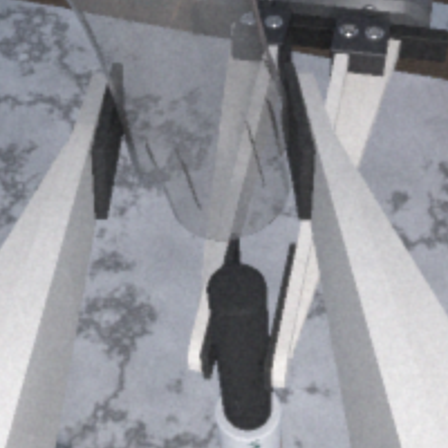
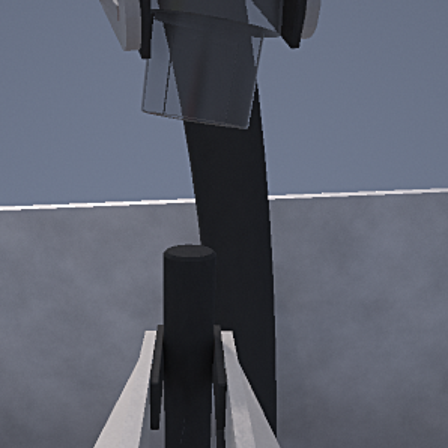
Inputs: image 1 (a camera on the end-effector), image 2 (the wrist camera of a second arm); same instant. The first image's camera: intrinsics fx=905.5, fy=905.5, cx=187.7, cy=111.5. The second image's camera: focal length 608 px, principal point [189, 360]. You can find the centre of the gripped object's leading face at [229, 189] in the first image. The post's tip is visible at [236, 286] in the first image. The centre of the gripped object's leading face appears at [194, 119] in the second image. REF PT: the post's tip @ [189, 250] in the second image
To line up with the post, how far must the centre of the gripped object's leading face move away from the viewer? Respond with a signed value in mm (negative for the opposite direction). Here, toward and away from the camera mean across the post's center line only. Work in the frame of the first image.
-3.9

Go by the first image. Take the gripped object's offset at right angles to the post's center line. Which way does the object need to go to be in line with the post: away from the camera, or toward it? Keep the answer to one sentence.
It needs to go toward the camera.

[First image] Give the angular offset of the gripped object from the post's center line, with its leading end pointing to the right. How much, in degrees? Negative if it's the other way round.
+8
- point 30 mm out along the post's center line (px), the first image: [229, 211]
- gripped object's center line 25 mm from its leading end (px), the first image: [203, 111]
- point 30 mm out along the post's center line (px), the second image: [191, 129]
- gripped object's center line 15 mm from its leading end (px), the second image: [204, 49]
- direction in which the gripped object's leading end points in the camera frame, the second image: [-0.15, 0.91, 0.40]
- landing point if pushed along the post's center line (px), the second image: [192, 254]
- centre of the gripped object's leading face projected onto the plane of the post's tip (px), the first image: [236, 272]

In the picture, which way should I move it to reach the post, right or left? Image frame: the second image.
left

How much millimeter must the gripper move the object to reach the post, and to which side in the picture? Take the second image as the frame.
0.8 mm to the left
